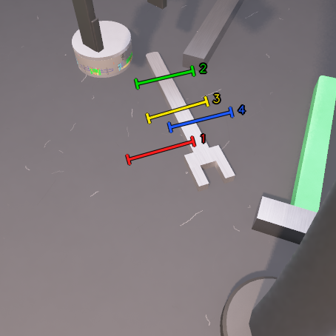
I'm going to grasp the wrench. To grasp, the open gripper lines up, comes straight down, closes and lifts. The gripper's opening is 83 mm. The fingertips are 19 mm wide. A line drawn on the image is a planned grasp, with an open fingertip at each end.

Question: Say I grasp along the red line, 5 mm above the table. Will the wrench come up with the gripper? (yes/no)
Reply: no
